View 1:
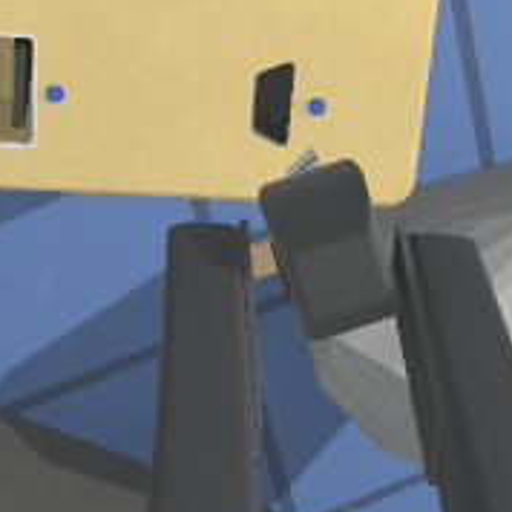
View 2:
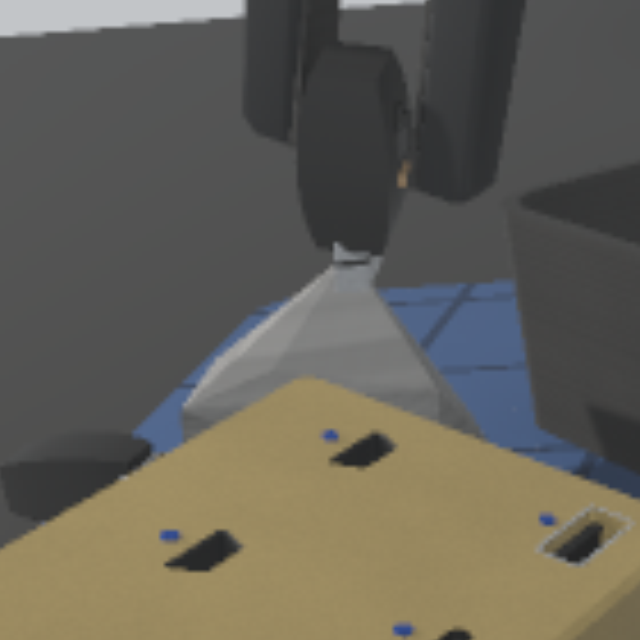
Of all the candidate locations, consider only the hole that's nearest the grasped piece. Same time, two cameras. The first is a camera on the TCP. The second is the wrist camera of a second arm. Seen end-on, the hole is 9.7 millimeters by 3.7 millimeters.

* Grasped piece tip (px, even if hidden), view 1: (310, 193)
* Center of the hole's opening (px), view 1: (272, 104)
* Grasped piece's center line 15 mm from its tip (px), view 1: (328, 245)
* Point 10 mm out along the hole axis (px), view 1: (277, 142)
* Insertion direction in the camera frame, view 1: [-0.05, -0.48, 0.88]
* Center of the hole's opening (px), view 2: (366, 451)
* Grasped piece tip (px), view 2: (360, 274)
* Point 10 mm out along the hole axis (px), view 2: (373, 373)
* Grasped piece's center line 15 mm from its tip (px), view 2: (355, 152)
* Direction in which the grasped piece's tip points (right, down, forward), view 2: [-0.09, 0.76, 0.64]
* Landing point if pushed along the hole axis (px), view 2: (347, 443)
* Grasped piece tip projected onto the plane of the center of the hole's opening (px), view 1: (296, 106)
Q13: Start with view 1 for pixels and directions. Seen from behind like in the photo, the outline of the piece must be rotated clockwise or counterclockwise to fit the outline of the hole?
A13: clockwise
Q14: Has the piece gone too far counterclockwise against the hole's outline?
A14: Yes
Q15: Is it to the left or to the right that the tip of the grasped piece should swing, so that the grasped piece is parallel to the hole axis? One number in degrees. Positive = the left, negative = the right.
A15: -3.4
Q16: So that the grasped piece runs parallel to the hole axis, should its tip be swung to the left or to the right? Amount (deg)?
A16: 3.4 degrees right
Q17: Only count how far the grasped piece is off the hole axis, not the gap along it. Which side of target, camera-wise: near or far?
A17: Far.
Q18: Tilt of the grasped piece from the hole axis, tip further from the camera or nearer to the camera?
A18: Further
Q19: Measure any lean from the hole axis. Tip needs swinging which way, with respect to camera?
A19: Toward the camera.
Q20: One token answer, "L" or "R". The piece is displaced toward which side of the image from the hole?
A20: R
